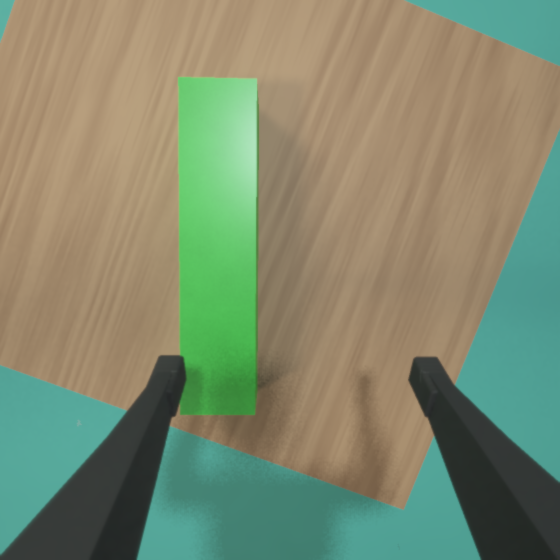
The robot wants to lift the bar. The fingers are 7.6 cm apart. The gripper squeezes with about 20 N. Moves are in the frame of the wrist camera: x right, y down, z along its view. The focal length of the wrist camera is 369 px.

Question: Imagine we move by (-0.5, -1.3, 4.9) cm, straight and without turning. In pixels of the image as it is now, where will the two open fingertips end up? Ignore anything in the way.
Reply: (201, 314) and (361, 315)

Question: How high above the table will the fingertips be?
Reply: 2.2 cm

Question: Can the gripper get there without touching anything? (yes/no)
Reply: no
